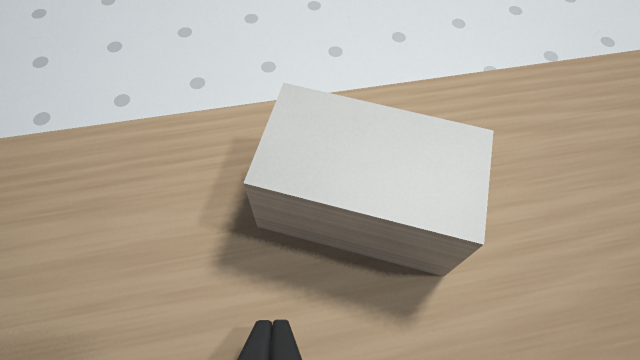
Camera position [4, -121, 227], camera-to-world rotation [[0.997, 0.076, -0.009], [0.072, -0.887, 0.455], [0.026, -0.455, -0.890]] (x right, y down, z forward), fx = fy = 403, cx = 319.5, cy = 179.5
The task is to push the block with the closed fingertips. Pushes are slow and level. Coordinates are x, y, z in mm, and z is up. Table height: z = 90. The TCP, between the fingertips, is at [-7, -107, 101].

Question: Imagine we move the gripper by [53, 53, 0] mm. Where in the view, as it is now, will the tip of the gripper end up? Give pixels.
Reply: [440, 184]

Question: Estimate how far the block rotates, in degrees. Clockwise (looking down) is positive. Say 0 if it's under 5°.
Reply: -39

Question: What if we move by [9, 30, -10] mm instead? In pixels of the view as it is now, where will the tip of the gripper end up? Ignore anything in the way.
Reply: [312, 244]

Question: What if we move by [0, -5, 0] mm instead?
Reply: [270, 348]

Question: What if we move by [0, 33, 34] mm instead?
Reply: [278, 177]
